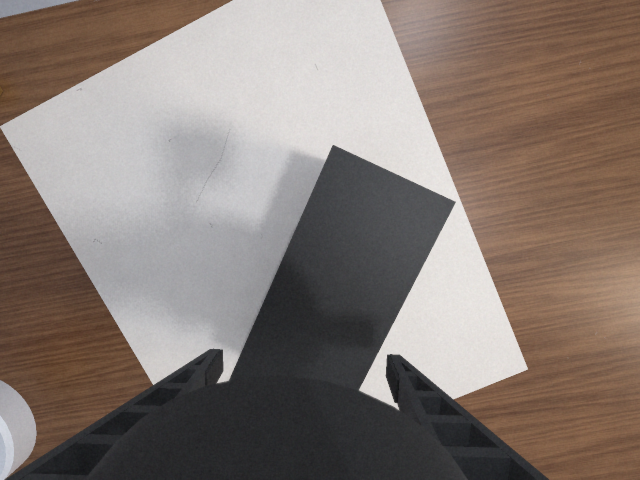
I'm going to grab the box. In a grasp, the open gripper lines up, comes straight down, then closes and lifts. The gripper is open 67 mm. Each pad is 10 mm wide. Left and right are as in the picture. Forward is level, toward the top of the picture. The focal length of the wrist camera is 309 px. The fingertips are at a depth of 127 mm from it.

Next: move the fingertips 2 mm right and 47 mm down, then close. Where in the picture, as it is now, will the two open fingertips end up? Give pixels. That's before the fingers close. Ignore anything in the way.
(254, 314) and (373, 318)

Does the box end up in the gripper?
No
